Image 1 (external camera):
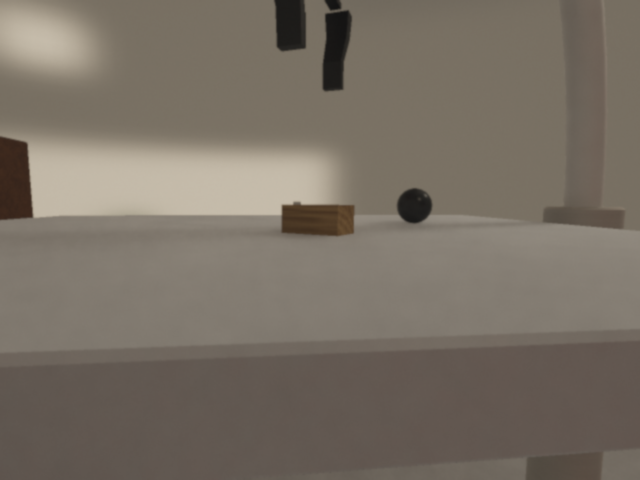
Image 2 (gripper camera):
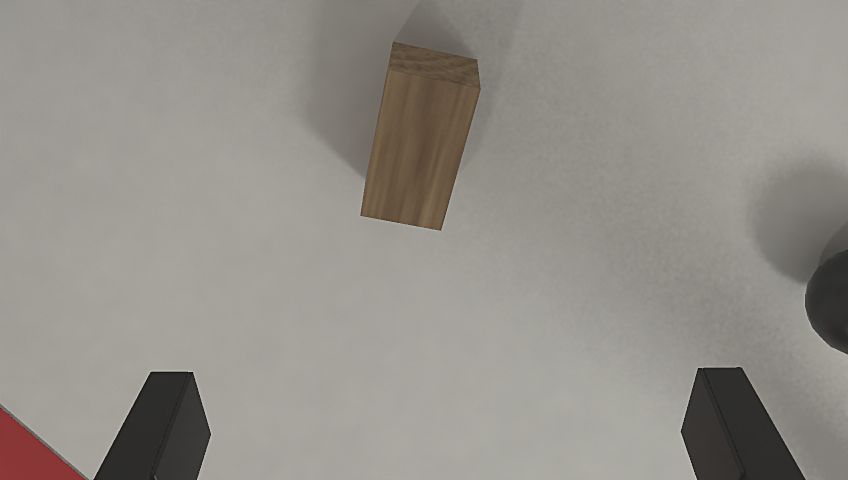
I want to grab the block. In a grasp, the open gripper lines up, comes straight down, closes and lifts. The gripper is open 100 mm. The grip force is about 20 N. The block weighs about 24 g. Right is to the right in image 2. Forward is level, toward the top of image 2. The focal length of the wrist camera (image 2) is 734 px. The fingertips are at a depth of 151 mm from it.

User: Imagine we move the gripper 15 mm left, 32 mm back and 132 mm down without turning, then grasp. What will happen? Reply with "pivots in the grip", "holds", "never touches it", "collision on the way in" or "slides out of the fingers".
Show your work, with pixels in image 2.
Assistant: Open fingertips: [267, 195] and [531, 192]
Their height above the table: 5 mm
Way in: clear.
The fingers overlap it by 20 mm from their tips.
Width at the pads: 31 mm
Once gripped, the pads press on it about 10° from head-on.
Weight: about 24 g
Center of mass: [417, 139], 25 mm horizontally from the middle of where it's gripped
The pads can hold that.
Answer: holds

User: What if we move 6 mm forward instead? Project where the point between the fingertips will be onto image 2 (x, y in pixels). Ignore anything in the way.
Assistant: [444, 381]

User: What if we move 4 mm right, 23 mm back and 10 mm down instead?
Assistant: [460, 437]

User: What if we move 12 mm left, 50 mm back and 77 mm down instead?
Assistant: [401, 326]

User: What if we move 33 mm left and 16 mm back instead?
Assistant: [291, 449]

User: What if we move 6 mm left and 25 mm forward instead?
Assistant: [410, 311]
